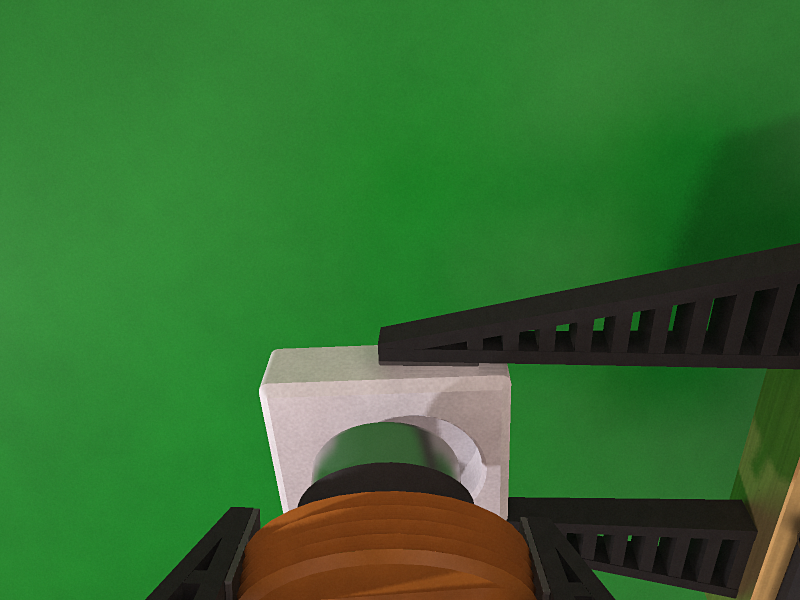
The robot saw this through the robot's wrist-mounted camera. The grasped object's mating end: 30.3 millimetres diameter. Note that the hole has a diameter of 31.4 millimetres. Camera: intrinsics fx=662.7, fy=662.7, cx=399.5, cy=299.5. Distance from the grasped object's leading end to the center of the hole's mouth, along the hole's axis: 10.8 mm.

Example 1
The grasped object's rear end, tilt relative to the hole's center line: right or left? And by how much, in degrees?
Right, 2.8 degrees
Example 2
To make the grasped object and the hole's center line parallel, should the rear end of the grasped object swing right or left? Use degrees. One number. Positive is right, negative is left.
-2.8
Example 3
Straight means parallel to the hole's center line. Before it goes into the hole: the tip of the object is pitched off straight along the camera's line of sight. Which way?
Toward the lens
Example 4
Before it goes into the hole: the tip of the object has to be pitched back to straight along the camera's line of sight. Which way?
Away from the lens
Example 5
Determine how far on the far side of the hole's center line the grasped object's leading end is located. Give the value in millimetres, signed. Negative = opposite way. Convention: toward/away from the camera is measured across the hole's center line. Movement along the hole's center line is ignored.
-12
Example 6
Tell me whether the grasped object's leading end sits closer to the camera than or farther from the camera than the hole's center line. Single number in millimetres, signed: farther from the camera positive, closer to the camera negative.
-12
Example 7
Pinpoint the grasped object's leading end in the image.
[385, 465]
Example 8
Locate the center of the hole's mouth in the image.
[414, 471]
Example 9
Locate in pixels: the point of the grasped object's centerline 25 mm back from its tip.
[386, 582]
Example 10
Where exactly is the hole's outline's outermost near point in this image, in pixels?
[416, 418]
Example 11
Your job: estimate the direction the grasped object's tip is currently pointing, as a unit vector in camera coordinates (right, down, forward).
[-0.02, -0.66, 0.75]
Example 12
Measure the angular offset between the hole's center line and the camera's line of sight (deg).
43.7 degrees
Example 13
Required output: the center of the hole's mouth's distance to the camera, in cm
15.8 cm
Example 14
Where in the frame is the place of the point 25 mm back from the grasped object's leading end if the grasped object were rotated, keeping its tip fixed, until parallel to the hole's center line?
[380, 565]
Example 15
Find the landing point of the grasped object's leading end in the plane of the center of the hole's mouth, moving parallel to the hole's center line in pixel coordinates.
[387, 430]
